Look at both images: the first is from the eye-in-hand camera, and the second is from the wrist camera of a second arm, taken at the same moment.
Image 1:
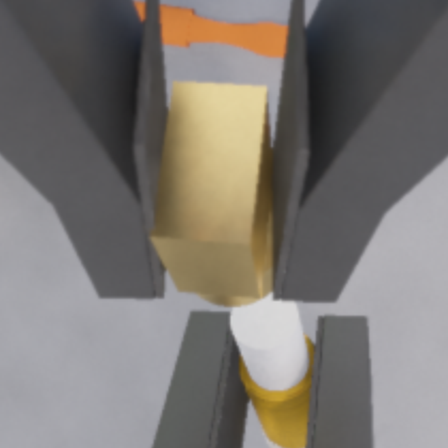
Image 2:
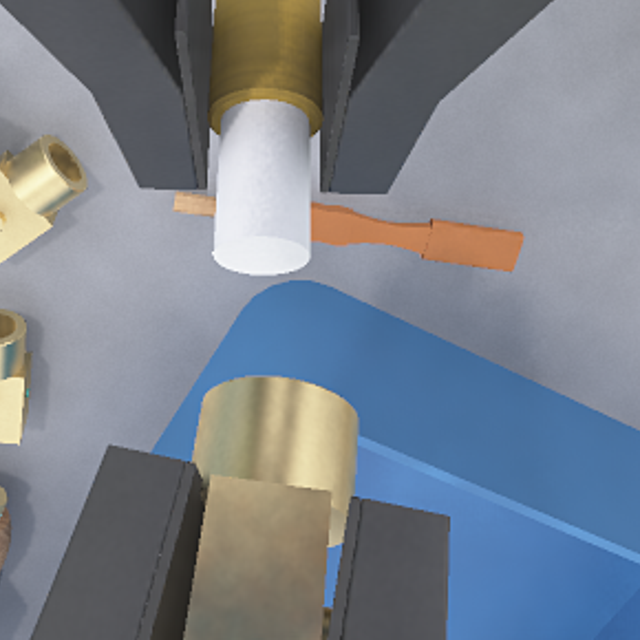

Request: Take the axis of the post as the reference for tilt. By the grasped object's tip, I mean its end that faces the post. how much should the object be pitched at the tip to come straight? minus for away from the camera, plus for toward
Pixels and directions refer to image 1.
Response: +13°
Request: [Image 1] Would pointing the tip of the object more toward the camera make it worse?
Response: No
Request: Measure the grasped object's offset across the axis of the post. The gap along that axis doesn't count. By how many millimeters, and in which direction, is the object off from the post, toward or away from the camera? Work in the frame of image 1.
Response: 3.2 mm away from the camera
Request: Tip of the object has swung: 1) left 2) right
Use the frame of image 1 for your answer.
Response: 1
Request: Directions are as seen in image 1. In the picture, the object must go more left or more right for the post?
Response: More right
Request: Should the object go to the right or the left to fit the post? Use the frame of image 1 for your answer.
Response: It should go to the right.
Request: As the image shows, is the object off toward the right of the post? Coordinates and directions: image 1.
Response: No
